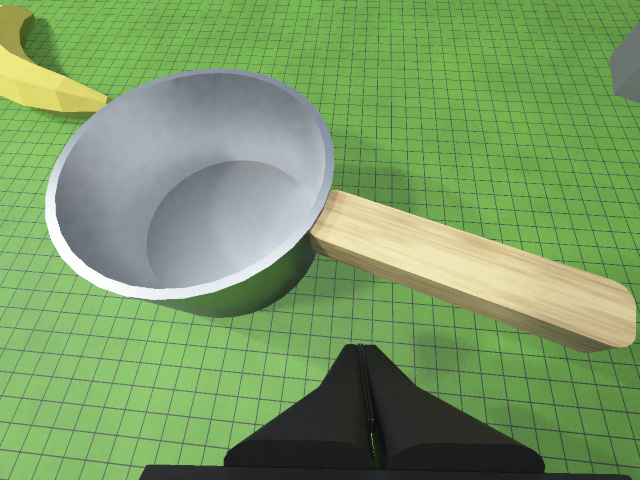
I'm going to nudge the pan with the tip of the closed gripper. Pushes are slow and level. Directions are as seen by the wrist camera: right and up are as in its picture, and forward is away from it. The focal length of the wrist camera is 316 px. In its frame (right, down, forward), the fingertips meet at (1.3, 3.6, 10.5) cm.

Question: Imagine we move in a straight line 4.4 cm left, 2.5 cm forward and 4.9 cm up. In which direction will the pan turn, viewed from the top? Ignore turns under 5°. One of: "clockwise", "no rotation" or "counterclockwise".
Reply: no rotation
